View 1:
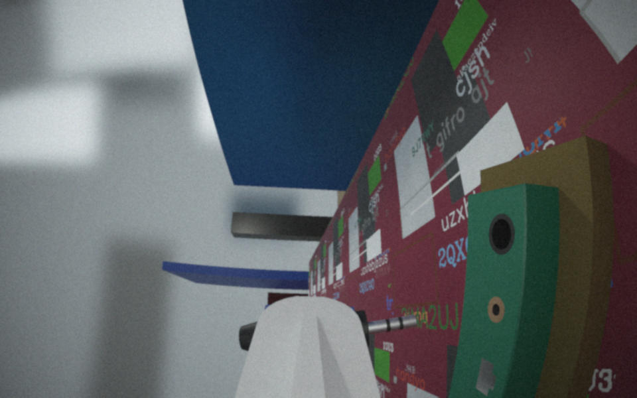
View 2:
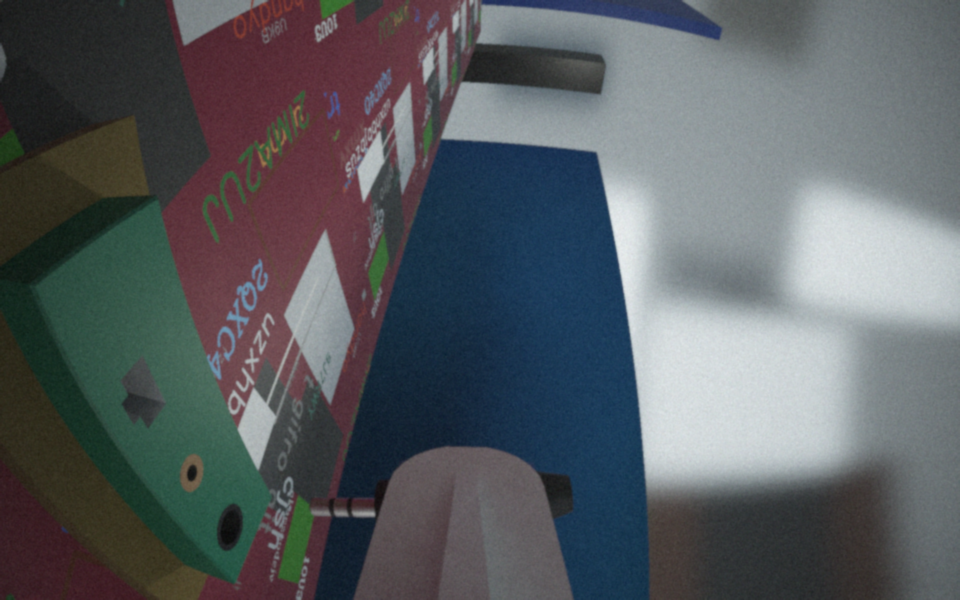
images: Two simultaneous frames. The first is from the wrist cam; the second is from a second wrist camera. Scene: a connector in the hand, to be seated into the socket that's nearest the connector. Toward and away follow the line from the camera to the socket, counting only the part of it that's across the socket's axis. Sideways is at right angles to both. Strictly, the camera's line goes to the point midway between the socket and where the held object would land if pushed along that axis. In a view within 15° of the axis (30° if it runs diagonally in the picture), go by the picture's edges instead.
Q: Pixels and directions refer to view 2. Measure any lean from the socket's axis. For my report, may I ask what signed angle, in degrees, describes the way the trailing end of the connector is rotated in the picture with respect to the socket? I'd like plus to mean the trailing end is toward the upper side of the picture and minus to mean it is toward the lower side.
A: +10°

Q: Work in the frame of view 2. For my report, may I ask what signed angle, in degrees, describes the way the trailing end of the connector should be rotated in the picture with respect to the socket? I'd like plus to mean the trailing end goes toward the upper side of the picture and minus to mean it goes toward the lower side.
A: -10°
